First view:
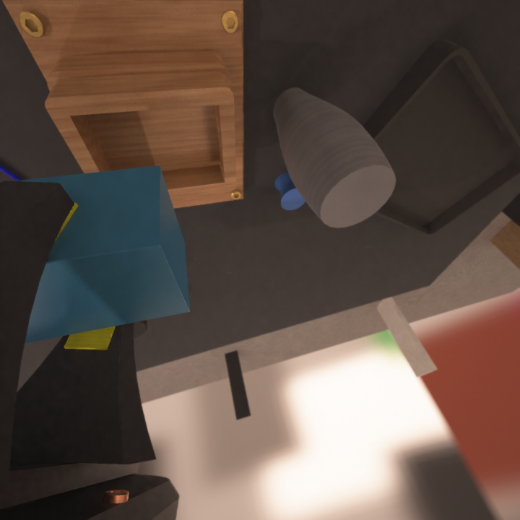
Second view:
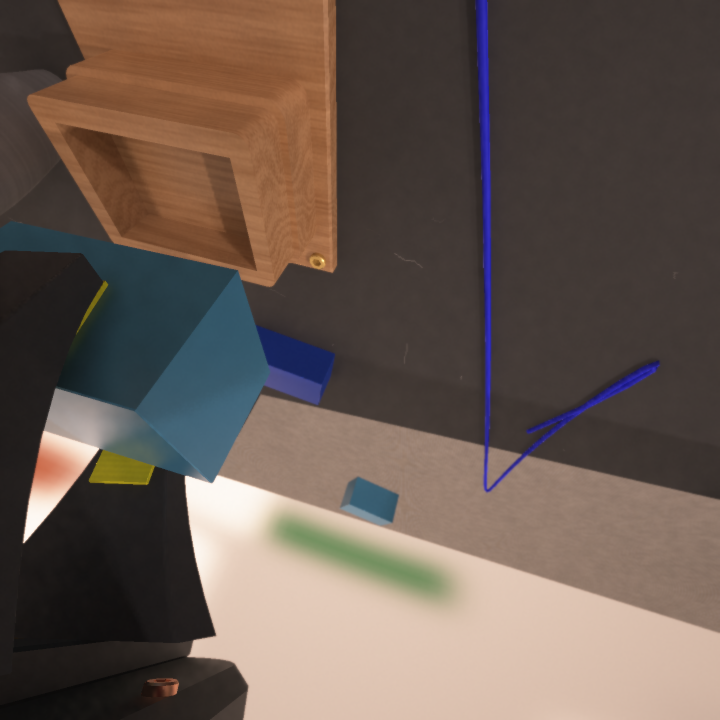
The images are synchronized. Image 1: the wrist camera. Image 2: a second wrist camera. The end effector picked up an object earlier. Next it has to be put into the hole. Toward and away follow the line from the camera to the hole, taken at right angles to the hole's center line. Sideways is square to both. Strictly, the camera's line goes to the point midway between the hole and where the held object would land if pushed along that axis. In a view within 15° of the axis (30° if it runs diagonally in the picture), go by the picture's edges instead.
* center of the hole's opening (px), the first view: (161, 154)
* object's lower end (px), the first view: (94, 220)
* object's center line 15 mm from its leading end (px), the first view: (85, 259)
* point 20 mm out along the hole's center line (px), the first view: (163, 186)
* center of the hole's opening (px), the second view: (166, 204)
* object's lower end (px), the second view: (157, 305)
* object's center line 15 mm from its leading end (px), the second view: (111, 358)
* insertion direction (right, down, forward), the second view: [0.30, -0.77, 0.56]
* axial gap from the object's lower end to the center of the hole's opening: 33 mm
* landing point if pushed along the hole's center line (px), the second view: (233, 222)
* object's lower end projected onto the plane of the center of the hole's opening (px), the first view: (104, 158)
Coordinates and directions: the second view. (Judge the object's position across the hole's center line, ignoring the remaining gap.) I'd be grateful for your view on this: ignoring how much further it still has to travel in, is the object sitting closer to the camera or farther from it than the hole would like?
closer
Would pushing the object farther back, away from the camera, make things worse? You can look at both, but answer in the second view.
No
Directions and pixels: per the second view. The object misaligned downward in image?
Yes
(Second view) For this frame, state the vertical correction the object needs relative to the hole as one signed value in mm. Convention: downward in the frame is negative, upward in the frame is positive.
+14 mm
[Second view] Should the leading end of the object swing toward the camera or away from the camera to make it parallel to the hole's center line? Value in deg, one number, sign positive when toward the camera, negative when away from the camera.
1.2
